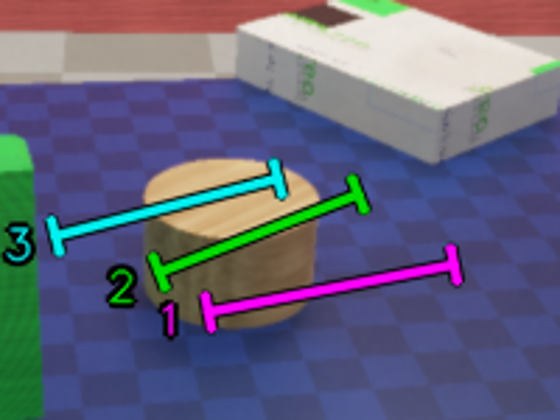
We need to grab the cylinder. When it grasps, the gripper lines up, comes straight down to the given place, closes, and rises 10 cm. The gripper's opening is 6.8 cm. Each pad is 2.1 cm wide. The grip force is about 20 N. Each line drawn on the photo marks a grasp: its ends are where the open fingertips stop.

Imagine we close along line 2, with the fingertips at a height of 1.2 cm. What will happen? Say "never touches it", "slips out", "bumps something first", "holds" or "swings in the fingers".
holds
